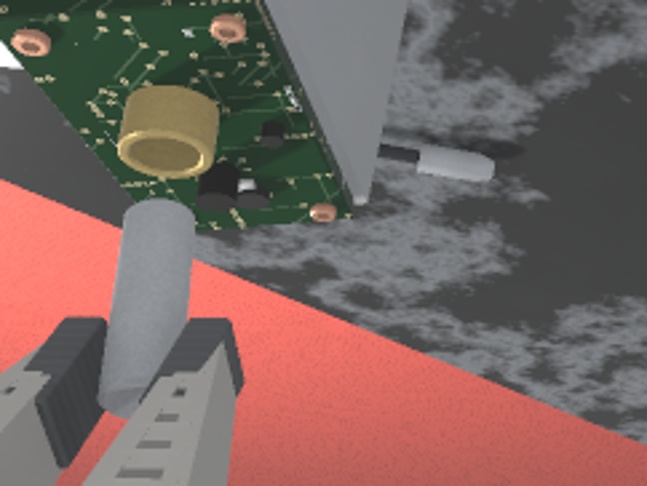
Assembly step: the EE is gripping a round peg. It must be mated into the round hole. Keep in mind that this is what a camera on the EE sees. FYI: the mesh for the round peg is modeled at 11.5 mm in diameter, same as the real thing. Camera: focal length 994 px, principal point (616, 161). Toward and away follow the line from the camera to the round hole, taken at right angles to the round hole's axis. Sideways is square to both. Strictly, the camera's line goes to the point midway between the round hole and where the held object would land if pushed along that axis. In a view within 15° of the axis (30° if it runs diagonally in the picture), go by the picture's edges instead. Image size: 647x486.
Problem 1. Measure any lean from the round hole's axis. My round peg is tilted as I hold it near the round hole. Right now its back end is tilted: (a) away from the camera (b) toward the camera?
b
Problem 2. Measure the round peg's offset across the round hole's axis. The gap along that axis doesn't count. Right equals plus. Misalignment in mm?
0.8 mm
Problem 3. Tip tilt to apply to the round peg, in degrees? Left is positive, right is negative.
-2°
